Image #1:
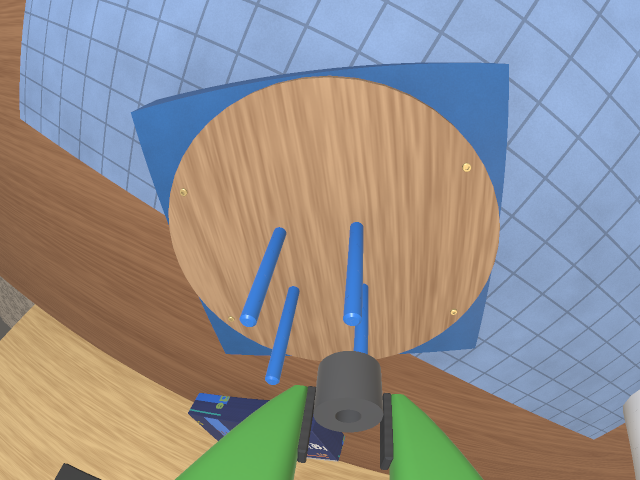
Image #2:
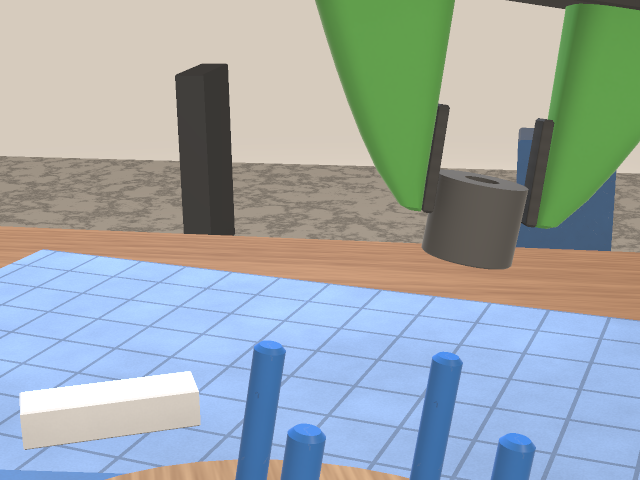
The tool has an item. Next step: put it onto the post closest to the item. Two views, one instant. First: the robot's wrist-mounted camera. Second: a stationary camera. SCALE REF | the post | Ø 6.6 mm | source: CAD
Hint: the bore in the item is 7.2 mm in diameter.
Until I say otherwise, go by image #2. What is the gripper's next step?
Tilt the item's rear end 3° toward the camera, pivoting on its leading end. Shift the item 1.0 mm toward the camera. Then guide it straight on.
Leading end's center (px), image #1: (349, 370)
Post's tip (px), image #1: (352, 321)
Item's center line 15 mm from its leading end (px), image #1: (348, 412)
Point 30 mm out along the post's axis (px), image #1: (347, 395)
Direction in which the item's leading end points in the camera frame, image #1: [0.07, -0.51, 0.86]
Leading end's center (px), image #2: (466, 256)
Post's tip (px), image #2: (448, 355)
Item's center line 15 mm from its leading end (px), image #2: (480, 186)
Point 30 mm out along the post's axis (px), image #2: (474, 219)
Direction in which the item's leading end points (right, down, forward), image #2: [-0.18, 0.96, 0.20]
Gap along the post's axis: 21.7 mm
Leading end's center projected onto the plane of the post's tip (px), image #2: (447, 354)
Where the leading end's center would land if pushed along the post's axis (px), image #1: (352, 319)

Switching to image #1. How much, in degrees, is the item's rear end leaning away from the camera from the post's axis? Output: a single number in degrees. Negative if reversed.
-3

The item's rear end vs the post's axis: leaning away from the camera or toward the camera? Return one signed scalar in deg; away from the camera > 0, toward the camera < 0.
-3
